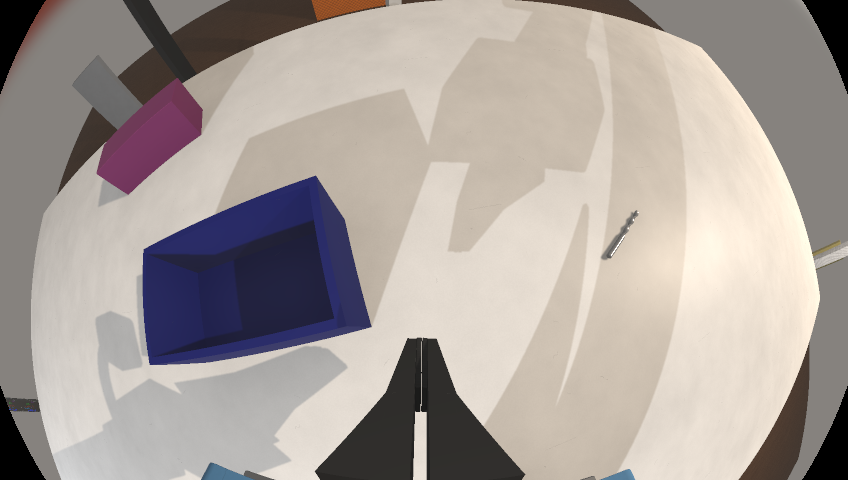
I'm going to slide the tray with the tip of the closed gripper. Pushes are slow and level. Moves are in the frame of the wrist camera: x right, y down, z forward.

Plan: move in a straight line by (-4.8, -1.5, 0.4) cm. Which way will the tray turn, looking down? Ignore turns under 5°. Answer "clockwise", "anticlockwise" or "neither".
neither

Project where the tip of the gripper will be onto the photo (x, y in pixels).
(316, 312)

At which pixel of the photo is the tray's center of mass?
(248, 291)

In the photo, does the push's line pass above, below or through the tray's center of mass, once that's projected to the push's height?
Through it

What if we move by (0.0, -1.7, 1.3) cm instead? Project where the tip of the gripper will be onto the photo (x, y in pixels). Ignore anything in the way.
(422, 305)
